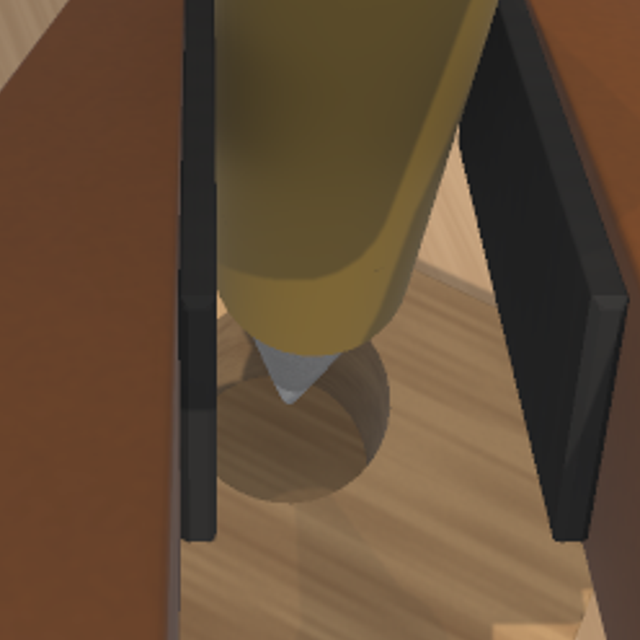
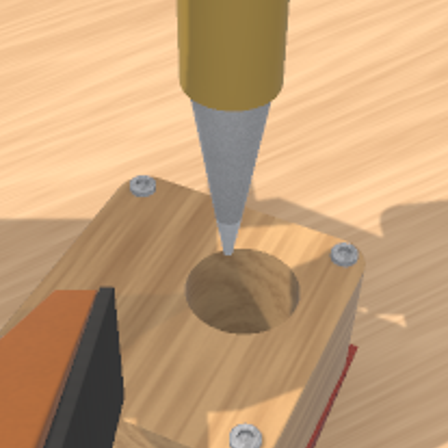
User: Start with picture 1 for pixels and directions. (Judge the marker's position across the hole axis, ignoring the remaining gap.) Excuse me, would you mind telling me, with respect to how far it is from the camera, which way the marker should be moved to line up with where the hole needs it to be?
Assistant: Farther from the camera
